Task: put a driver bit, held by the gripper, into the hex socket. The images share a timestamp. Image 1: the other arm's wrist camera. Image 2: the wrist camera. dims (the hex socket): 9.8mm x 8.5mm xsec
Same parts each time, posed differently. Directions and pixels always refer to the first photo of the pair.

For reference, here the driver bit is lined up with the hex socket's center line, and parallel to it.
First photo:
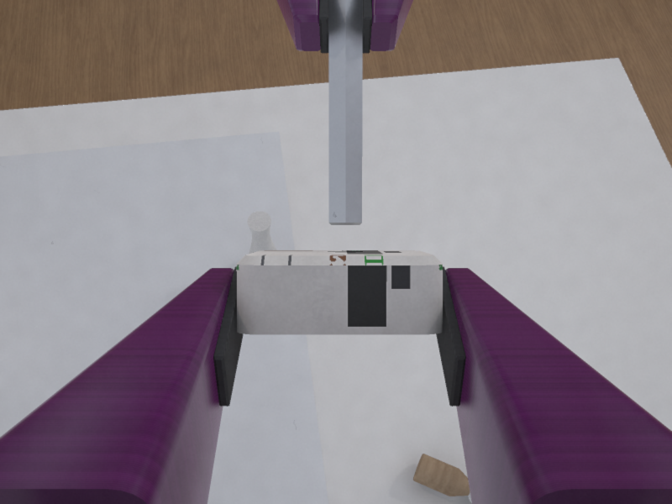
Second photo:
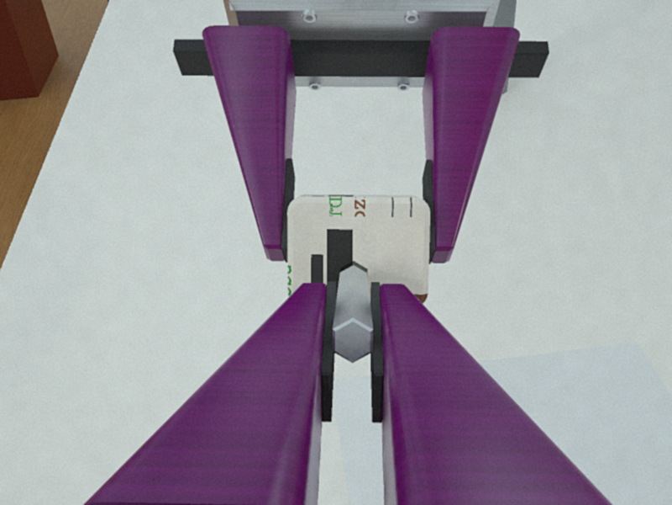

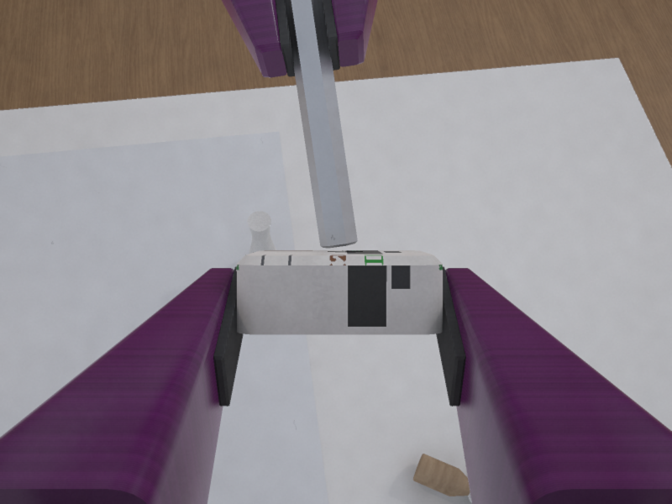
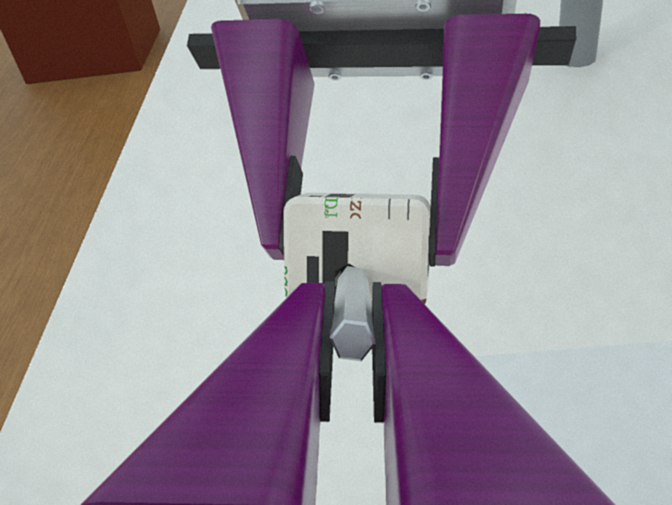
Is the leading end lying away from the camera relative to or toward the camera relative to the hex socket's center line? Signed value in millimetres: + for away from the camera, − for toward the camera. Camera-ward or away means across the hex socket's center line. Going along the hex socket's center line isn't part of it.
0
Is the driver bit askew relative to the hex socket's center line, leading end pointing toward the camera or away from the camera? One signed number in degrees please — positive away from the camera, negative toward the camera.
+3
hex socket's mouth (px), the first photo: (345, 251)

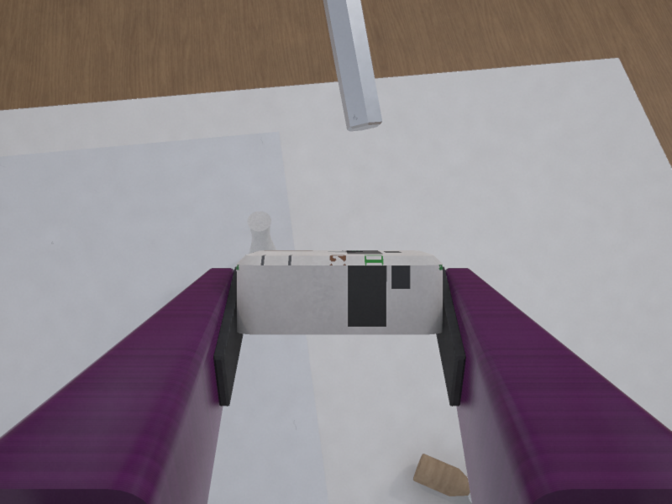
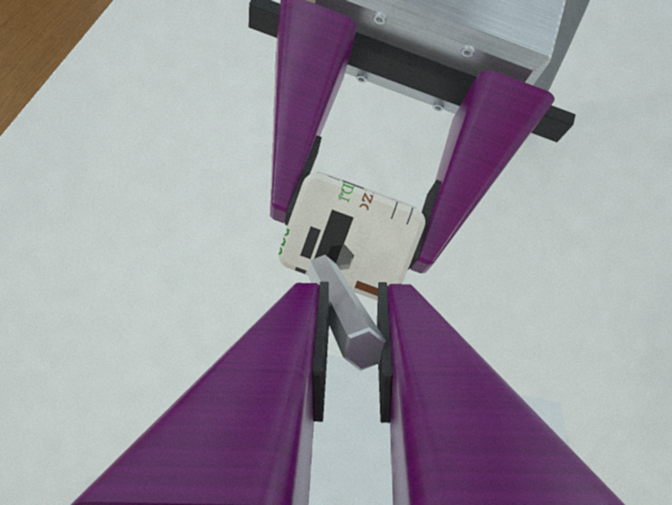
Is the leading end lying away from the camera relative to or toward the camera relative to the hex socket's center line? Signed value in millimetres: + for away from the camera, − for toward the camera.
+1
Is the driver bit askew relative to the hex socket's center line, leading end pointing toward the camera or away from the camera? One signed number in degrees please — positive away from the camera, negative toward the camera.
+1
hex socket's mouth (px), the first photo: (345, 251)

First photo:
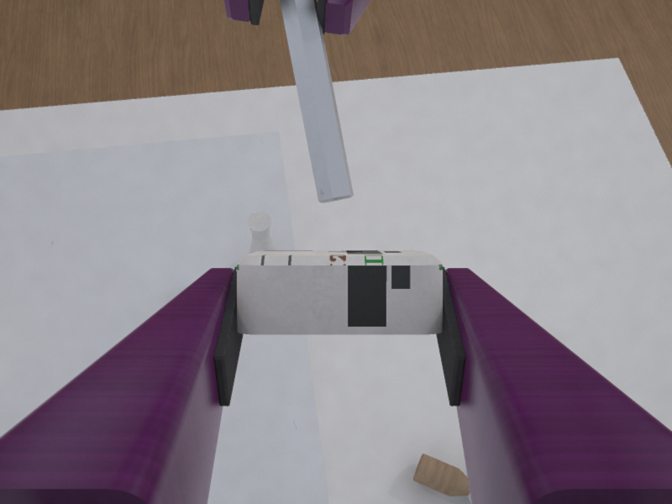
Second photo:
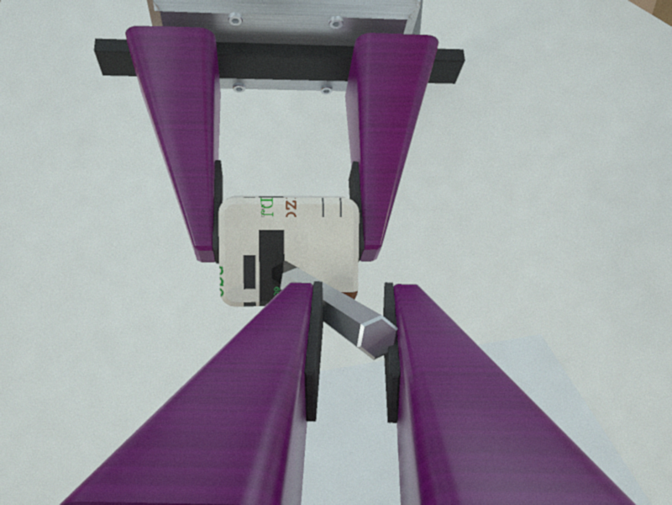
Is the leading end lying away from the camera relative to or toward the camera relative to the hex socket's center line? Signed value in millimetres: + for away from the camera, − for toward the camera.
0
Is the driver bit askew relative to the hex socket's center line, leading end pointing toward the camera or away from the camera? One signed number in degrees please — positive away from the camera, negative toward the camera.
0
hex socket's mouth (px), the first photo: (345, 251)

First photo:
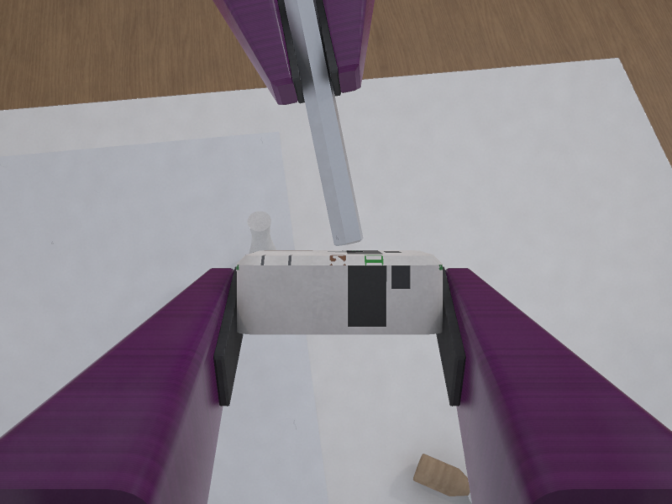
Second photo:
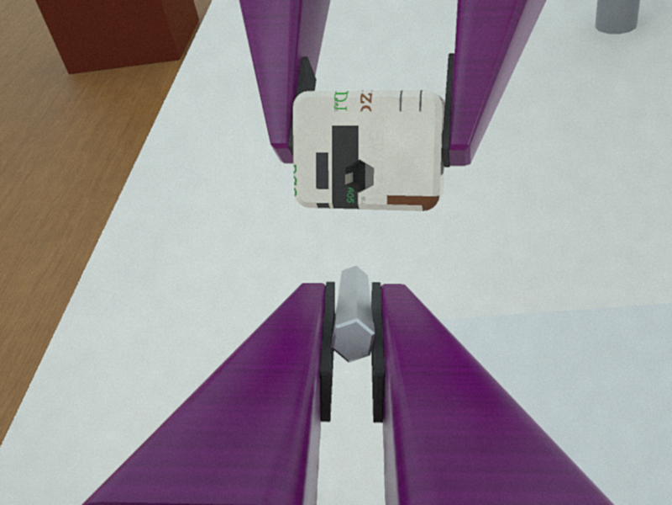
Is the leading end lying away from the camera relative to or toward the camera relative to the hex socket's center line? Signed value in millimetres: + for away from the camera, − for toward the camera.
+30
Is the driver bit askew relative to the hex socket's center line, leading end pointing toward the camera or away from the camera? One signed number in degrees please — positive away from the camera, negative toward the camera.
+3
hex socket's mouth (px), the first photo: (345, 251)
